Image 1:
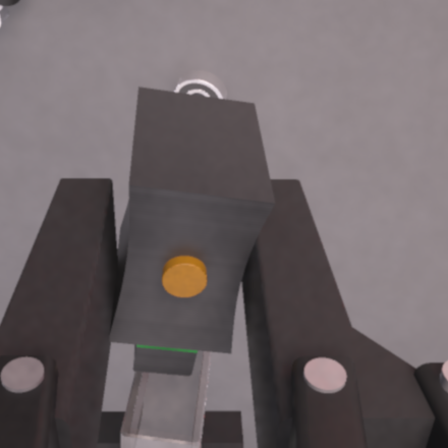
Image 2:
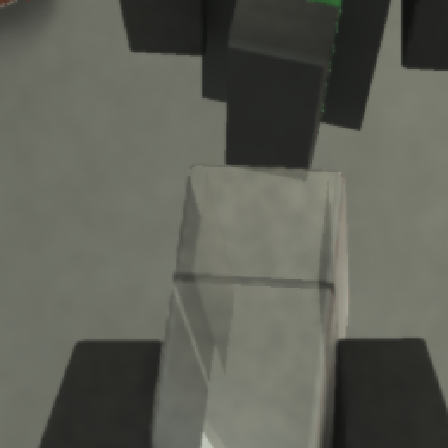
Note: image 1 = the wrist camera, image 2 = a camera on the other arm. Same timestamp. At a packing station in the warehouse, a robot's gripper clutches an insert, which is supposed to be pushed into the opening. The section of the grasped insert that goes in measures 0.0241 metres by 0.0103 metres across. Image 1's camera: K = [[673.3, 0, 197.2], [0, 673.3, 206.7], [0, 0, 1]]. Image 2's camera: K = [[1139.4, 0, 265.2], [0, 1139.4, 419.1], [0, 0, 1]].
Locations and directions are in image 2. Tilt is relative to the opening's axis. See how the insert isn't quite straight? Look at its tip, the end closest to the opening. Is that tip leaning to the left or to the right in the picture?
Left
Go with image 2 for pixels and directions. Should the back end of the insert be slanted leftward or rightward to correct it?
It should be slanted leftward.
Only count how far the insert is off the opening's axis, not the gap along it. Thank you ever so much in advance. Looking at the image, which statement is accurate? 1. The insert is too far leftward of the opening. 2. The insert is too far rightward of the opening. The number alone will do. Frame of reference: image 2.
1
